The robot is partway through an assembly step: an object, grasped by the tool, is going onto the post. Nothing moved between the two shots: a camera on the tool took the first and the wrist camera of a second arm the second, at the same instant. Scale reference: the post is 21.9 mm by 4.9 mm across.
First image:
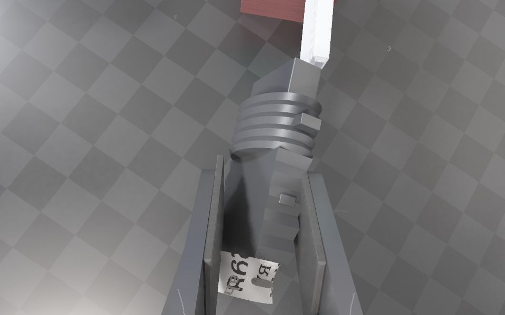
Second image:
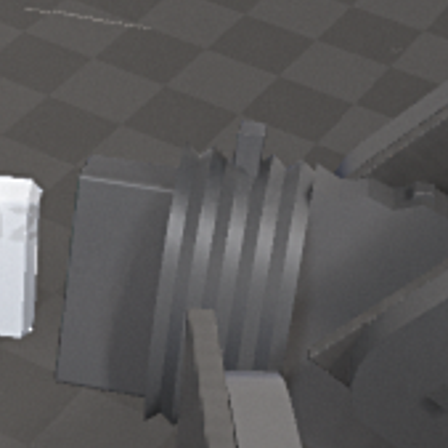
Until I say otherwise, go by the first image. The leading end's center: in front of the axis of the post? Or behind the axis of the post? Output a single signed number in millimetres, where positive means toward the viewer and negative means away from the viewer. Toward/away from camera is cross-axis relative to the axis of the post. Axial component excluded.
+8.8

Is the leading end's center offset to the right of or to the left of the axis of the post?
left

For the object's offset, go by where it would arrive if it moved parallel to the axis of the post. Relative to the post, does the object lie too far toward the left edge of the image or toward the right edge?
It lies too far toward the left edge.

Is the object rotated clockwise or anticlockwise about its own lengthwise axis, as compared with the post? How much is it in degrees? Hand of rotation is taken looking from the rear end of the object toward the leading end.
clockwise, 20°

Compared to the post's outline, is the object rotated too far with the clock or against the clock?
with

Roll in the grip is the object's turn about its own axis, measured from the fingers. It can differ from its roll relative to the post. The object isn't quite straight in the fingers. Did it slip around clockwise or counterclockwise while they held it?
It slipped around clockwise, 25 degrees.

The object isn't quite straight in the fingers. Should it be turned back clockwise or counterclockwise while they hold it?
It should be turned back counterclockwise, 25 degrees.

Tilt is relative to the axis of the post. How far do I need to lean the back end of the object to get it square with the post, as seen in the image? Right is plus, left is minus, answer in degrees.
6°

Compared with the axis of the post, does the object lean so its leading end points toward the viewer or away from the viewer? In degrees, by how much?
away, 1°
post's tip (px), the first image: (312, 74)
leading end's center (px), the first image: (285, 76)
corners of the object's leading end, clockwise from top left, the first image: (253, 82), (295, 56), (323, 68), (277, 92)
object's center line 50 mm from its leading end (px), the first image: (249, 242)
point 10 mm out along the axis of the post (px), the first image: (309, 104)
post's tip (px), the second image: (36, 261)
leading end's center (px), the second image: (72, 268)
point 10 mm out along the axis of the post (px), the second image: (115, 269)
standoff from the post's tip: 5.0 mm
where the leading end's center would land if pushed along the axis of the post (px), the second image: (29, 264)
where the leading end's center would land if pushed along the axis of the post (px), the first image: (287, 60)
